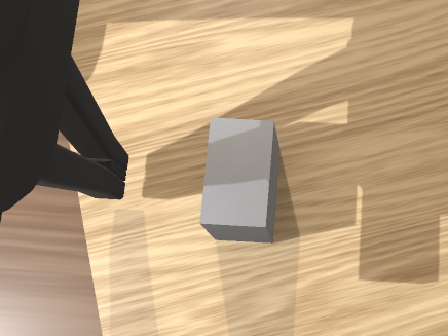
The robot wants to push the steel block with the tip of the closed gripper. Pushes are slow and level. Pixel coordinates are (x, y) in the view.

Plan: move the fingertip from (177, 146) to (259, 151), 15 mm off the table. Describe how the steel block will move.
It slides, and turns clockwise by about 40° (seen from above).
